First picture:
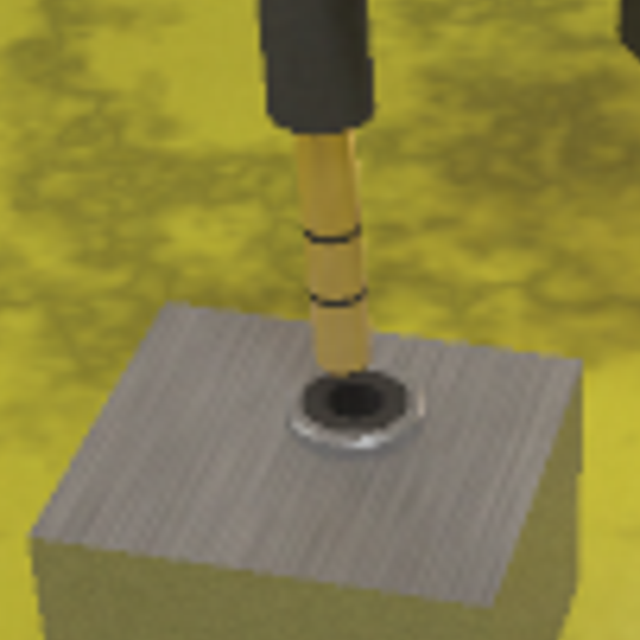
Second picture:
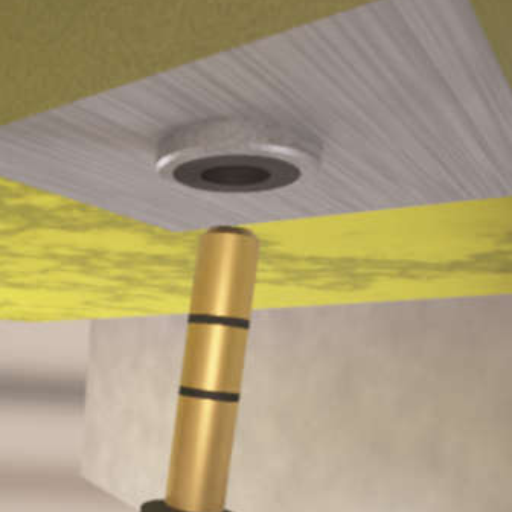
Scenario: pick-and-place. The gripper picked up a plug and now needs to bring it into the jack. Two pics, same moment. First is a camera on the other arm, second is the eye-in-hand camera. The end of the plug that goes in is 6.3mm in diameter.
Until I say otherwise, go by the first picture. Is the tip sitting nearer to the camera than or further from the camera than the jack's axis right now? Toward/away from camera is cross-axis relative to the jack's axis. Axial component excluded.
nearer
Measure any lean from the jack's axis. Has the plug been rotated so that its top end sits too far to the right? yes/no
no
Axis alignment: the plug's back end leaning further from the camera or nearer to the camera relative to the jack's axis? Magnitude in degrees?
further, 3°
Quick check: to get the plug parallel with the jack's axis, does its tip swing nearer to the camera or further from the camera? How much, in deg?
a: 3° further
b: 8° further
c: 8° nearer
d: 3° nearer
a
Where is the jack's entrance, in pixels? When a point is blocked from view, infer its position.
(355, 400)
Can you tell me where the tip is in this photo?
(344, 365)
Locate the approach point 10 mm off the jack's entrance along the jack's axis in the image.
(351, 324)
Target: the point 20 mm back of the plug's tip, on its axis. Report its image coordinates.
(329, 200)
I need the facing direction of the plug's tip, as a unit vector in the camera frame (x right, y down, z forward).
[0.02, 0.72, 0.69]
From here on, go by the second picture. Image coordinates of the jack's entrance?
(235, 175)
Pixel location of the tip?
(230, 230)
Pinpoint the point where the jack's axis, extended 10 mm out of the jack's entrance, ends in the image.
(227, 275)
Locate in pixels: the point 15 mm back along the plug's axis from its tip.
(211, 374)
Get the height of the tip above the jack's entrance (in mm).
5.2 mm
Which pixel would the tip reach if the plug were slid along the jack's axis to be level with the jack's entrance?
(234, 179)
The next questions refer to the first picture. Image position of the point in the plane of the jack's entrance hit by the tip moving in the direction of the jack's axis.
(346, 405)
